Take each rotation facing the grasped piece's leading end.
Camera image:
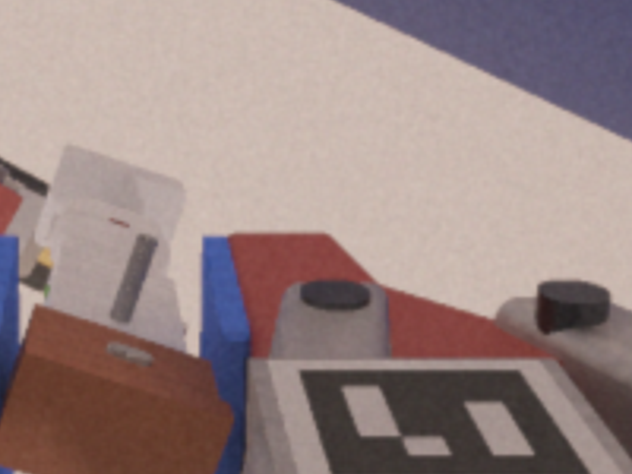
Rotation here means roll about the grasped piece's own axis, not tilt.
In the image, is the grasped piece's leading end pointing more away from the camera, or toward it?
away
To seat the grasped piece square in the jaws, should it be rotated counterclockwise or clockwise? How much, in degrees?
clockwise, 19 degrees
